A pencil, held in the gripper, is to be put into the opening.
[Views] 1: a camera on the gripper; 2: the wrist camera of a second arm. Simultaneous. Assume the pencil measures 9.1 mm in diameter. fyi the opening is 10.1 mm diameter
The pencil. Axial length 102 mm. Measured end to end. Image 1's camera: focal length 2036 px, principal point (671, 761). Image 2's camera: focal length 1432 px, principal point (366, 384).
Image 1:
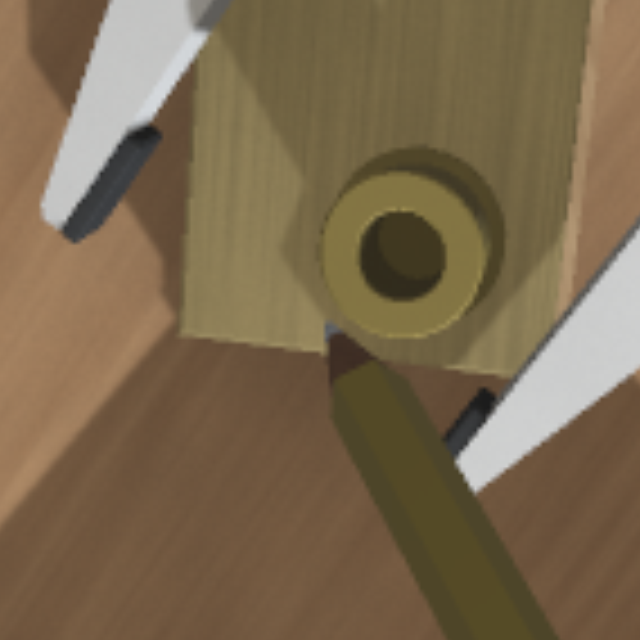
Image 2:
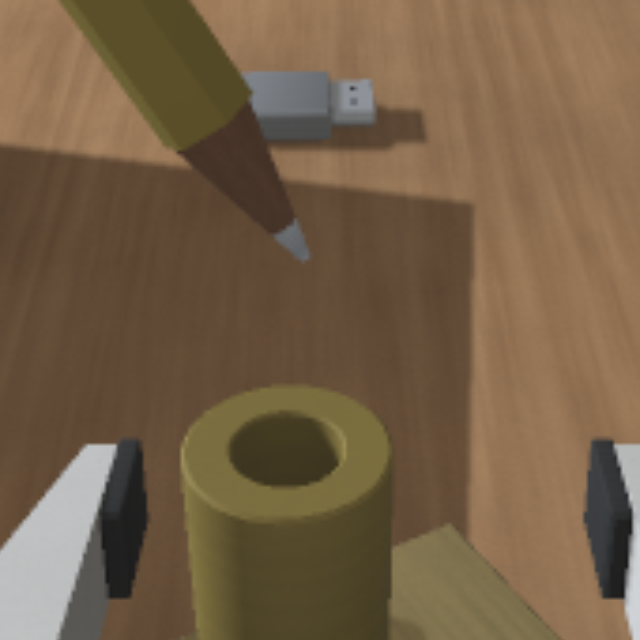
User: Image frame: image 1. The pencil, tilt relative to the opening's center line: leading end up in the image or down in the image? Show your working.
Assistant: Leading end at (328, 325)
50 mm back along its center line: (478, 596)
If it were straight, that would be at (270, 381)
The difference has a component of 232.0 px down in the image
At about 11.0 px/mm, that's 232.0 / 11.0 = 21.1 mm
Its tail end leans asin(21.1 / 50) = 25° that way, so its leading end points up in the image
=> Up
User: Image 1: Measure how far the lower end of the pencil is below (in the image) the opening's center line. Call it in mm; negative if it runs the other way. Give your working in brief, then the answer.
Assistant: Leading end at (328, 325), opening at (401, 255)
Gap along the axis ≈ 13.8 mm
Pushed straight in, it lands at (339, 313)
Its miss has a component of 57.6 px down in the image
Scale that way ≈ 8.83 px/mm
Offset = 57.6 / 8.83 = 6.5 mm
=> 6.5
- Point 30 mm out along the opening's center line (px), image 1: (381, 275)
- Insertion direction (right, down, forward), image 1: [-0.06, -0.30, 0.95]
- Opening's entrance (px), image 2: (287, 447)
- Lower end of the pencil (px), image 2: (305, 258)
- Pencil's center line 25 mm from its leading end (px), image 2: (138, 20)
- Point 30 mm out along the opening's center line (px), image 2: (276, 147)
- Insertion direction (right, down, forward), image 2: [-0.01, 0.79, 0.61]
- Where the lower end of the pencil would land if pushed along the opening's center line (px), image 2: (308, 381)
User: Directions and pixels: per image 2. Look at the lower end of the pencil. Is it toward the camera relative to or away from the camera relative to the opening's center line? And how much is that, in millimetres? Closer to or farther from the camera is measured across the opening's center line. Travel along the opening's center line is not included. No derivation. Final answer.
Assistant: Away, 9.6 mm
